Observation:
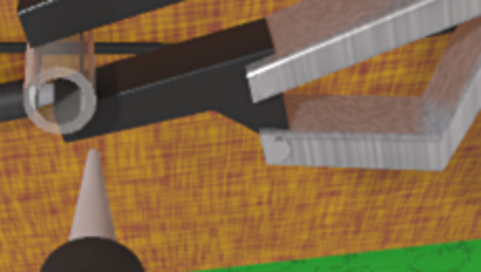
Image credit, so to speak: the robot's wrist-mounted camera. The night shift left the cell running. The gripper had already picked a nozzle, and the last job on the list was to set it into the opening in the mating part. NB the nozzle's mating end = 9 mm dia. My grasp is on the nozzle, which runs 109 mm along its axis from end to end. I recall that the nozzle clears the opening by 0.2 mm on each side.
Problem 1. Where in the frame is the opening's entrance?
(59, 101)
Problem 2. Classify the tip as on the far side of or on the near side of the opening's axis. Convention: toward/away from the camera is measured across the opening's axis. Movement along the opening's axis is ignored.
near side
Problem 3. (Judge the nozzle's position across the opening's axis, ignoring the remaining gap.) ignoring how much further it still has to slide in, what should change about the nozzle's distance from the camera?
make it farther
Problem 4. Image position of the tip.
(93, 154)
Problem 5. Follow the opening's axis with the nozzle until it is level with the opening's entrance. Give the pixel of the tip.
(91, 79)
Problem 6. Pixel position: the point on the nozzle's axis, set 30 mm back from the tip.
(92, 240)
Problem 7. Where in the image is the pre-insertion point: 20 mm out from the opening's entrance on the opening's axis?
(58, 158)
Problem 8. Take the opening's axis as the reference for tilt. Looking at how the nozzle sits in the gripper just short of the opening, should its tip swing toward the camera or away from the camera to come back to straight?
Its tip should swing 7° toward the camera.
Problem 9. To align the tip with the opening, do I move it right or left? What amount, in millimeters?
left, 6 mm
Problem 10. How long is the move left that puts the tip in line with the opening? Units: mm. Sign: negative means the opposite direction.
+6
